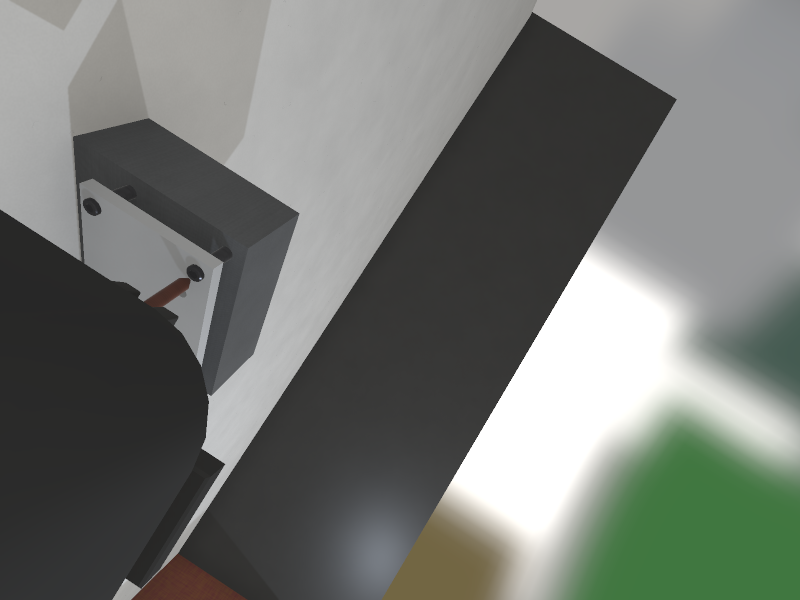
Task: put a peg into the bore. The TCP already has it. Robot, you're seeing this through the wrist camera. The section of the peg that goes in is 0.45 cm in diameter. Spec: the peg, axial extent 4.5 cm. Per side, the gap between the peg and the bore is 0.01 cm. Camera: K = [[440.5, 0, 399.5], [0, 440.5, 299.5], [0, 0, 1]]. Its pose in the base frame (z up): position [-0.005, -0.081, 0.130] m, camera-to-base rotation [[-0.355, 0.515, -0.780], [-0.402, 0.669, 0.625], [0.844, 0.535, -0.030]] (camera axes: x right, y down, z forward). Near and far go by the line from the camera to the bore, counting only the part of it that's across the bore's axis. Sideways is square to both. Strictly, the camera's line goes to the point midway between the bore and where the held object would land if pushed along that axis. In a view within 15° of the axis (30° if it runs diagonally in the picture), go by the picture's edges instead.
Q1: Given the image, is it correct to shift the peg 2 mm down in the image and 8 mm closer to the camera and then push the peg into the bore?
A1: No. That move goes the wrong way. Move the peg 2 mm down in the image and 8 mm farther from the camera. Then push it straight in.

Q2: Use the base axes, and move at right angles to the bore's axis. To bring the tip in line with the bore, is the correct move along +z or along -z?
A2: -z

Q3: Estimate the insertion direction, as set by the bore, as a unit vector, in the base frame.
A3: [-1.00, 0.00, 0.00]

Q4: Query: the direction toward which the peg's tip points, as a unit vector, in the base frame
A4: [-1.00, -0.01, -0.01]
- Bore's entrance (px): (180, 291)
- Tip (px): (189, 279)
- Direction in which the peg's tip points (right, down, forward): [0.35, -0.53, 0.77]

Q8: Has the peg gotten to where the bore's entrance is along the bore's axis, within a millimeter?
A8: Yes
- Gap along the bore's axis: 0 mm
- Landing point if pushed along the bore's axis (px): (189, 279)
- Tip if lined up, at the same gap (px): (180, 291)
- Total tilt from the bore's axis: 1 degree
